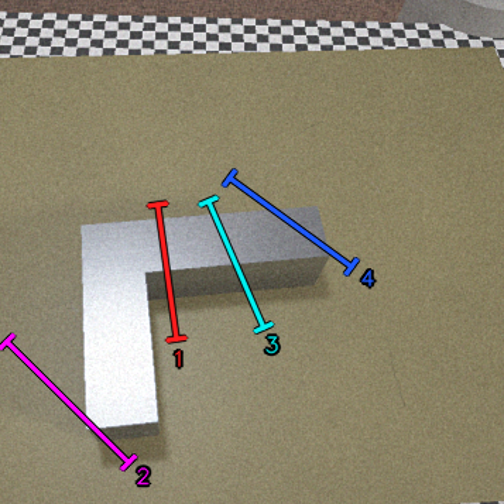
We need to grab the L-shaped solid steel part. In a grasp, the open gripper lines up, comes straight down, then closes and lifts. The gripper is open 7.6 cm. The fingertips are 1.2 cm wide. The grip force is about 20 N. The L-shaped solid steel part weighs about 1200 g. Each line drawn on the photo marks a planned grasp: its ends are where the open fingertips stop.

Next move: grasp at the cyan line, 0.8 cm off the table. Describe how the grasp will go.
It swings in the fingers, since they grip too far from its center of mass.
